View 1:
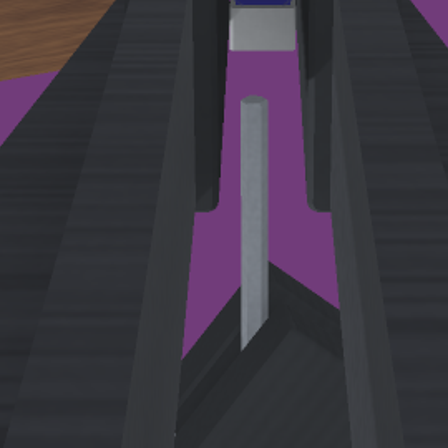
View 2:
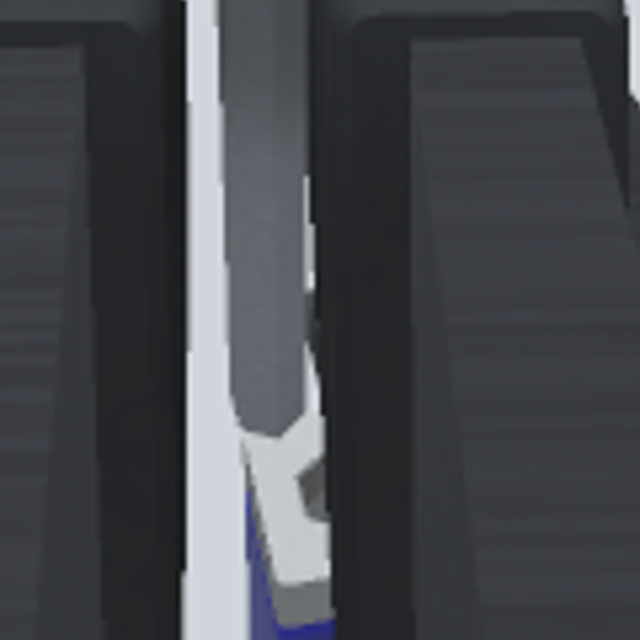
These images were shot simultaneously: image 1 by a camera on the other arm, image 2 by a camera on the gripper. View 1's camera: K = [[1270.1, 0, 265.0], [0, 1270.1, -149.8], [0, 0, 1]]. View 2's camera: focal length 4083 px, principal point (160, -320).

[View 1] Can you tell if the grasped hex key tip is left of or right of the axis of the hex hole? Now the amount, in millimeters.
Left, 1.0 mm

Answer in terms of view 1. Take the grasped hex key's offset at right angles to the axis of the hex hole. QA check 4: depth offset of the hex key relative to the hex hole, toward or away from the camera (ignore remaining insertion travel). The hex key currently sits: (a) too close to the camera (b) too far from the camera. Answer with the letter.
b

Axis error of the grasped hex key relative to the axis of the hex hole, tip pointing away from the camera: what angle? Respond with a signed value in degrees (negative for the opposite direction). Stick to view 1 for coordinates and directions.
0

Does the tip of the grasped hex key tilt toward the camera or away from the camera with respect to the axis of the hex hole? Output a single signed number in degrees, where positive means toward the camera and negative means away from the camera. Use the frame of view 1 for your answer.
0

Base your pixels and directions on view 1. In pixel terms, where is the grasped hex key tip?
(254, 99)

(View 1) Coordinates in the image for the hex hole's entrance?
(262, 41)

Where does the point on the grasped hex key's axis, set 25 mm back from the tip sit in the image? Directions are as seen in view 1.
(254, 298)

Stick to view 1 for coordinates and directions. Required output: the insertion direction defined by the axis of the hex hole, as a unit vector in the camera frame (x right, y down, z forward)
[0.00, -0.99, -0.14]

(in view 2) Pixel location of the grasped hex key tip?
(267, 405)

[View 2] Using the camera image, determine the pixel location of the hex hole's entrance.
(338, 489)

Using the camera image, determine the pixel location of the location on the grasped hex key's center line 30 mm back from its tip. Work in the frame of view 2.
(262, 51)

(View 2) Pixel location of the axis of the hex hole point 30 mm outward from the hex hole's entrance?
(345, 164)

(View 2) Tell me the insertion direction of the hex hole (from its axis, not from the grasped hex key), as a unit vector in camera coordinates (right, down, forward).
[0.03, 0.56, 0.83]

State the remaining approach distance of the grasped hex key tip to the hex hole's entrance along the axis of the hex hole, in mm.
7.9 mm

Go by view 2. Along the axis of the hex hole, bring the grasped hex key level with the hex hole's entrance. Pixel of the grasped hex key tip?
(269, 481)

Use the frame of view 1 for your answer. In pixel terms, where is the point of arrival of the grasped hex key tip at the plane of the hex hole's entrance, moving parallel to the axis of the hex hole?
(254, 34)
